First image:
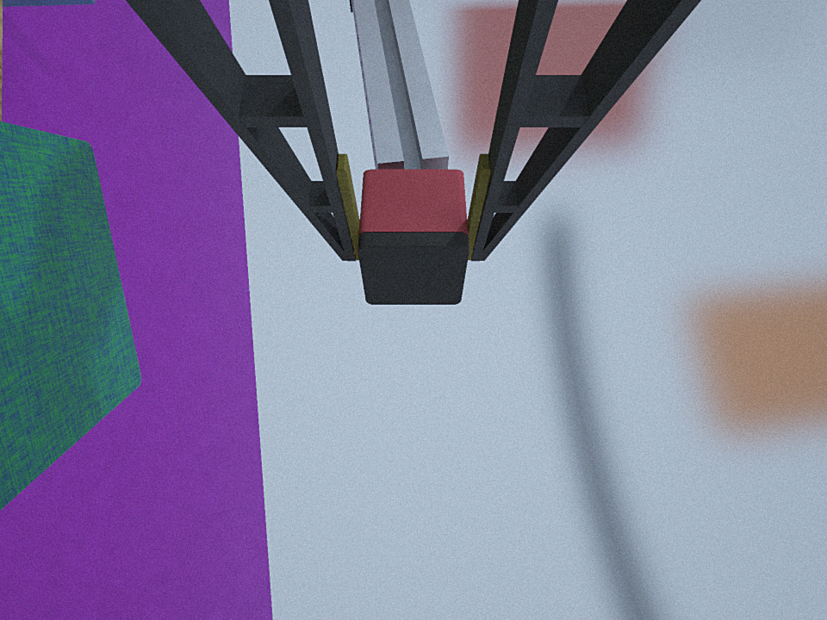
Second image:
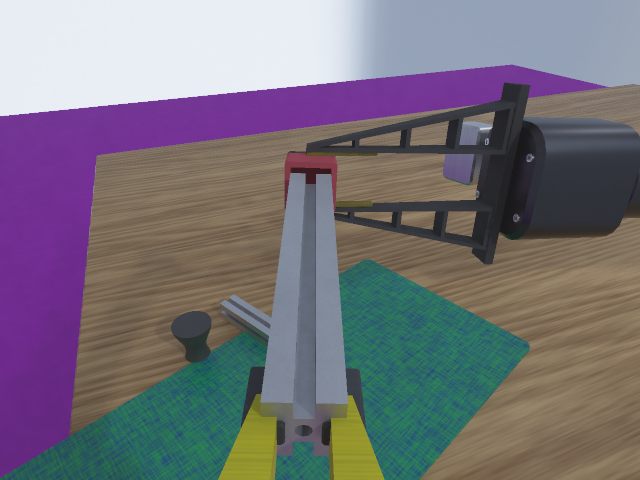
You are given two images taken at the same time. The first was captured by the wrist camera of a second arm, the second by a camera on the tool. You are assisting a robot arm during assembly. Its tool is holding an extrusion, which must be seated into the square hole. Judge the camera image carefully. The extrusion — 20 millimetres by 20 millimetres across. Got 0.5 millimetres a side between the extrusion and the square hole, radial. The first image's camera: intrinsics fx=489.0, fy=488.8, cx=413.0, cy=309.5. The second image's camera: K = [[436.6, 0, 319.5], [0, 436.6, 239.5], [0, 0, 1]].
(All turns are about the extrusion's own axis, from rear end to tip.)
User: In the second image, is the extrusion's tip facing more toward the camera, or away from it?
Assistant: away
